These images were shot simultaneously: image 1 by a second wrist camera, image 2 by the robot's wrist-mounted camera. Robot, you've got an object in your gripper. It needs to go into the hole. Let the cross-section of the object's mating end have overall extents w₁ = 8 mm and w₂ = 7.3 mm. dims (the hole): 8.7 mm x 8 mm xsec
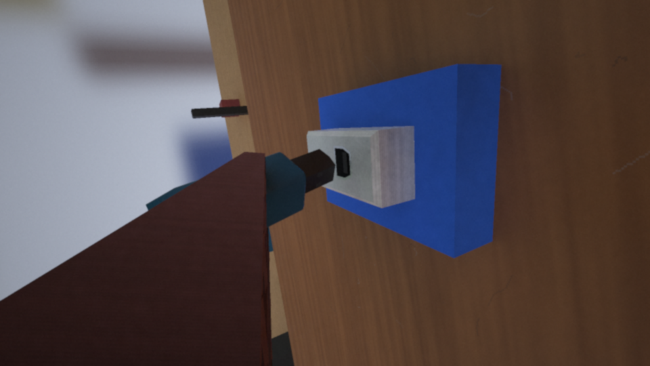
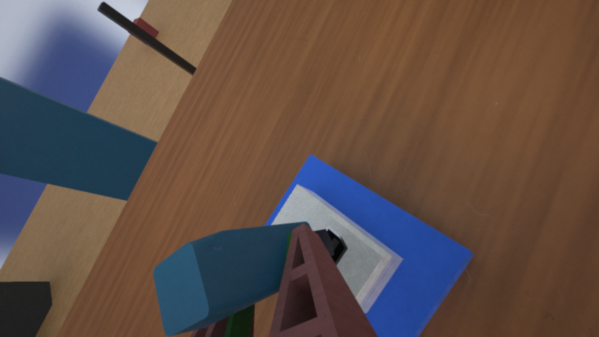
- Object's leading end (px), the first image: [326, 166]
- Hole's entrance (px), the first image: [342, 163]
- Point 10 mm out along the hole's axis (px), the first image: [312, 168]
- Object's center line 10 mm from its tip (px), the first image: [298, 178]
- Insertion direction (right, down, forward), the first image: [0.88, -0.18, 0.44]
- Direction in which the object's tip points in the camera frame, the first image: [0.77, -0.35, 0.54]
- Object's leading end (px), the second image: [321, 246]
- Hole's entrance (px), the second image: [330, 248]
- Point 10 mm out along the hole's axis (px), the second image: [312, 244]
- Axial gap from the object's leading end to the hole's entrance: 5 mm
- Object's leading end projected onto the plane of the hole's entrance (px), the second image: [329, 248]
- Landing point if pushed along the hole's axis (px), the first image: [342, 163]
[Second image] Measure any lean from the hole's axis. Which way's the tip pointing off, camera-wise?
Away from the camera.
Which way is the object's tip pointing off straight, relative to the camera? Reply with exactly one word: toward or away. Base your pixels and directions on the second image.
away
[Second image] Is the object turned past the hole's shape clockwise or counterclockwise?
clockwise
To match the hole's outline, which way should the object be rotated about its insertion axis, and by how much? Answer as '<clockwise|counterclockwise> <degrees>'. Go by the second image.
counterclockwise 29
